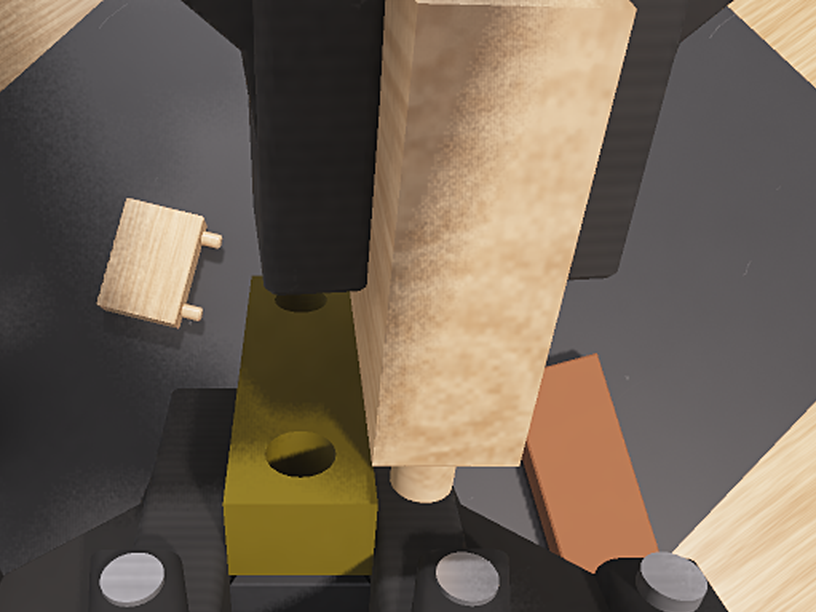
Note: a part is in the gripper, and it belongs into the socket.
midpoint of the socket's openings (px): x=300, y=364
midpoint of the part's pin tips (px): x=400, y=387
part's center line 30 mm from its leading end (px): x=443, y=26
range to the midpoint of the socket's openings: 7.0 cm

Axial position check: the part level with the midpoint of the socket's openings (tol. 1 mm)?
yes
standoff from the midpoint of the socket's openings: 0.3 mm
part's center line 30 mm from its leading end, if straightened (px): x=435, y=25
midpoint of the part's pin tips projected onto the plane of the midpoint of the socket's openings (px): x=399, y=389

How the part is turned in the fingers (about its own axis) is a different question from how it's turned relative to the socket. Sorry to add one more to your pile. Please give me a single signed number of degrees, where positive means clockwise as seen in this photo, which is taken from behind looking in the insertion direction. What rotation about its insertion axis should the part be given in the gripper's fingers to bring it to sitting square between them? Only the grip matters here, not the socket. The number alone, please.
-6

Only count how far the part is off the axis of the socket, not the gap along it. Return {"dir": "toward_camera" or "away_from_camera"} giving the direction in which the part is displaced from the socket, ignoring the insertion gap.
{"dir": "toward_camera"}

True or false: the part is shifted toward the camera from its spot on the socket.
True

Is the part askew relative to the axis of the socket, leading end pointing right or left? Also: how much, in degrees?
left, 1 deg
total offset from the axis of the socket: 10.0 mm
